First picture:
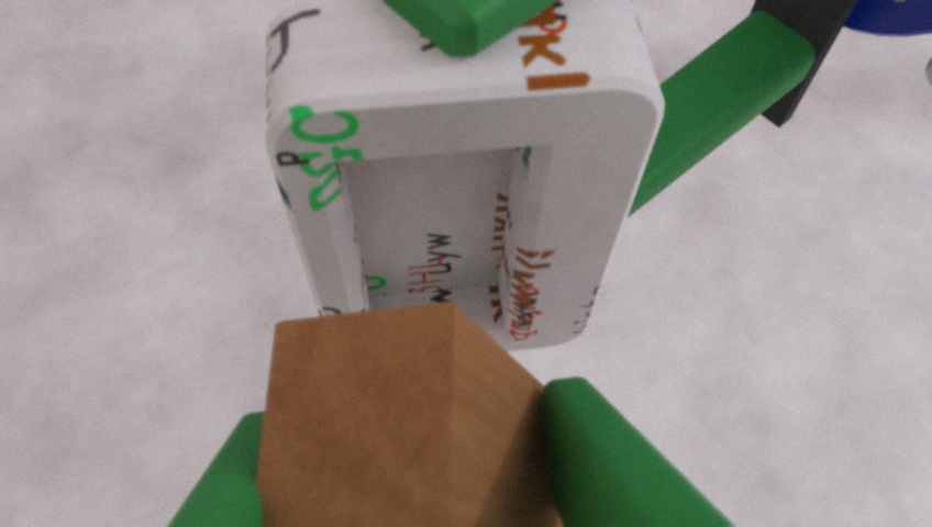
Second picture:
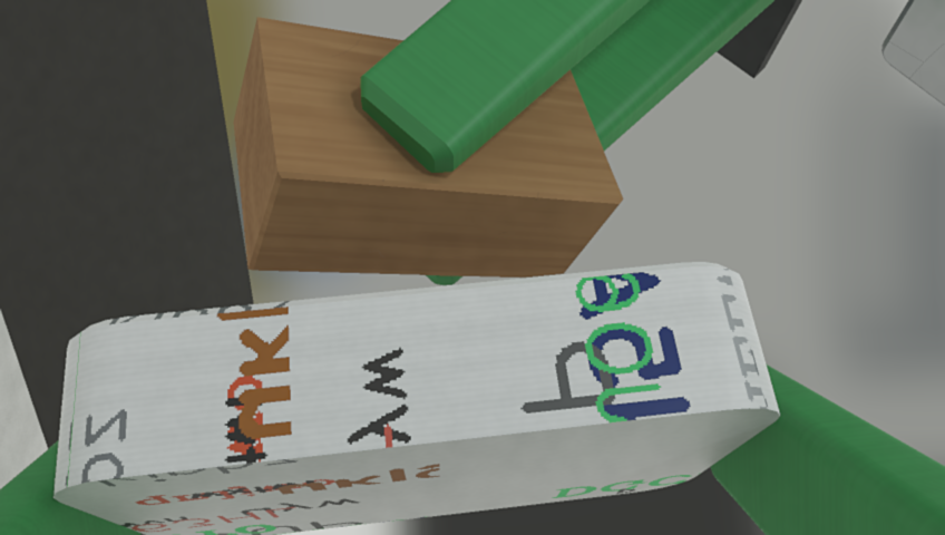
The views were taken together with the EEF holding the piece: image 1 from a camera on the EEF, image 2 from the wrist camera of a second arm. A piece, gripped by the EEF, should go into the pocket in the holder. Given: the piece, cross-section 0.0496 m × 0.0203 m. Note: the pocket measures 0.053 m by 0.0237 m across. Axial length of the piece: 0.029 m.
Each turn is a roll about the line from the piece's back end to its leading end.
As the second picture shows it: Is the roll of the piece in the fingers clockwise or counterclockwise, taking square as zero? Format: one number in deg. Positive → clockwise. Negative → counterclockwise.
23
